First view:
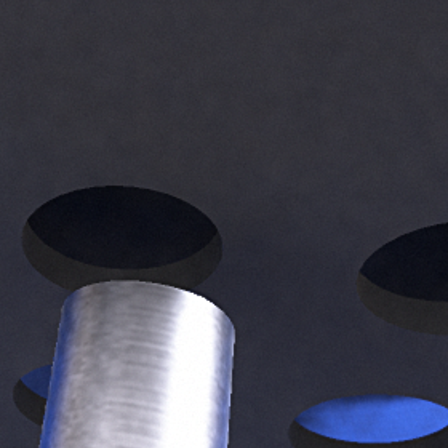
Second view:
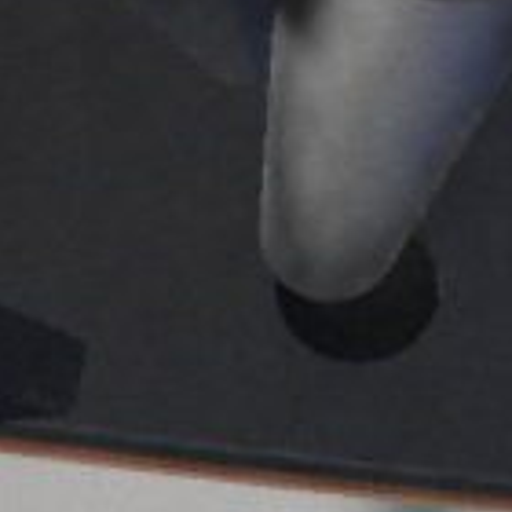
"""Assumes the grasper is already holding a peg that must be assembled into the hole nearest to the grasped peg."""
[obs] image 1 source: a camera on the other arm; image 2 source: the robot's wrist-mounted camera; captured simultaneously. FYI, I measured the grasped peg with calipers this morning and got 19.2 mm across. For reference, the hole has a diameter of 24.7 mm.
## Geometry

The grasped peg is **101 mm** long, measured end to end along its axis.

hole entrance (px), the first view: (120, 247)
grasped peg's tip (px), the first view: (146, 323)
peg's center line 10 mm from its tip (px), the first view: (137, 406)
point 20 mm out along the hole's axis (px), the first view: (115, 394)
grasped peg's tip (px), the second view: (329, 232)
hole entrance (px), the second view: (357, 281)
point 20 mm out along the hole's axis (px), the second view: (359, 240)
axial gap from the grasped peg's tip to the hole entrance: 13.2 mm
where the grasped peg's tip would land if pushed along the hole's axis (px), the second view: (330, 259)
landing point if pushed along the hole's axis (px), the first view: (147, 228)
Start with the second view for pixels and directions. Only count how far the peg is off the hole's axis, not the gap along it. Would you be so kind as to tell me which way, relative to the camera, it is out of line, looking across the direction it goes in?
Away from the camera
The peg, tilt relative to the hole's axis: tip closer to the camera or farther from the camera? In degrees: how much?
farther, 5°
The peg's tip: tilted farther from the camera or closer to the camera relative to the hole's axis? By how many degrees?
farther, 5°
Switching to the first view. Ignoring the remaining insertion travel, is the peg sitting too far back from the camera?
No.
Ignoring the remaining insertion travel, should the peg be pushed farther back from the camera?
Yes.
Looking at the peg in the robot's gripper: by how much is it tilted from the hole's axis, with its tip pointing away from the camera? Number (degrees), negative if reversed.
-5
